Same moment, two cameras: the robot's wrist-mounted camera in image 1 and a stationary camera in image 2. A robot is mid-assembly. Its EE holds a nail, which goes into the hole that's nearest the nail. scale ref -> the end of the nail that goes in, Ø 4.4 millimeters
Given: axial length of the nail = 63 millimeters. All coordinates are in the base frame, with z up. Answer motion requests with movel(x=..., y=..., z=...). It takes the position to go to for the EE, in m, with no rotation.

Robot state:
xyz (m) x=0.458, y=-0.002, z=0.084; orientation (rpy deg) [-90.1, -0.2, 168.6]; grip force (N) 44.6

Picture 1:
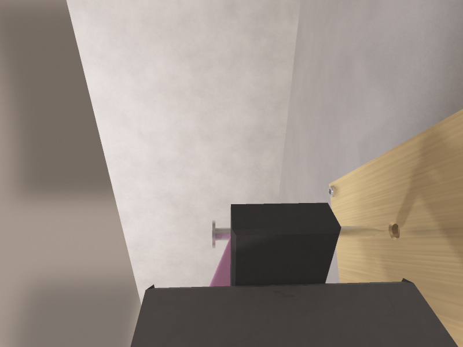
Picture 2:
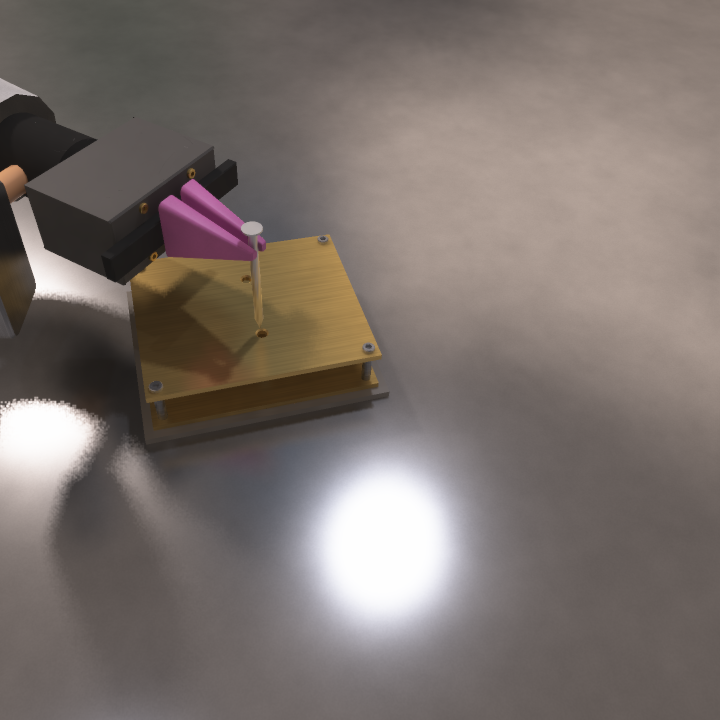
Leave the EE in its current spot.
movel(x=0.458, y=-0.002, z=0.084)

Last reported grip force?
44.6 N

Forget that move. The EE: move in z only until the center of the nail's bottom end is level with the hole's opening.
movel(x=0.458, y=-0.002, z=0.080)
